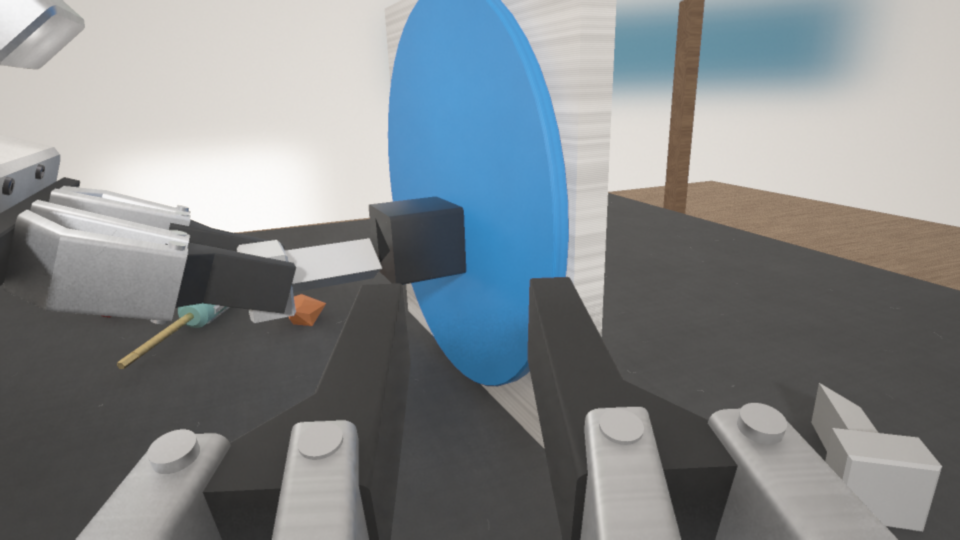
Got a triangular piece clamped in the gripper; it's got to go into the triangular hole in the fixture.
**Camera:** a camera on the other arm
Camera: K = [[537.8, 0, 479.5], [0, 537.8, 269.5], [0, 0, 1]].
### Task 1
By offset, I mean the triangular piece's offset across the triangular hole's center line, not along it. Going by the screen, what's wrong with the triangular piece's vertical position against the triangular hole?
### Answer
It's low
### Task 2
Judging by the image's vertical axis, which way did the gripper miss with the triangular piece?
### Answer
Down
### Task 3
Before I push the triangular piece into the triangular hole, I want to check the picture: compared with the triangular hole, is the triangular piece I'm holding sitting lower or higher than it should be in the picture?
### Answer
lower
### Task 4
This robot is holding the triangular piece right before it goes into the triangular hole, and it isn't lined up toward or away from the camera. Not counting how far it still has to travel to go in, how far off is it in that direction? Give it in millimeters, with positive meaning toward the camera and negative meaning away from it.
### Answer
+2.5 mm
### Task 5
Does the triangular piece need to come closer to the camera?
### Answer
No.
